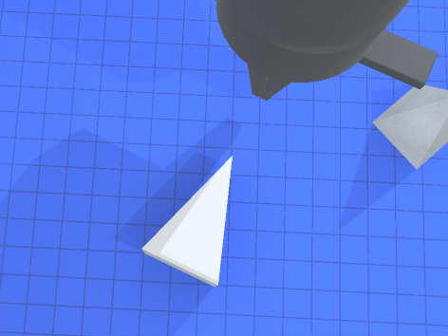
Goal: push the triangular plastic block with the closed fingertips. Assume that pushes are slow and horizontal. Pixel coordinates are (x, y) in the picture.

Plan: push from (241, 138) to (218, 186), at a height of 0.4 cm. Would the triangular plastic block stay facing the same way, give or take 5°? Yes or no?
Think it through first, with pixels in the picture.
In the picture, it goes mostly down.
The center of mass is at (196, 232).
The push's line passes through the center of mass.
Pushing down, through the center of mass, slides it with almost no turn.
Answer: Yes
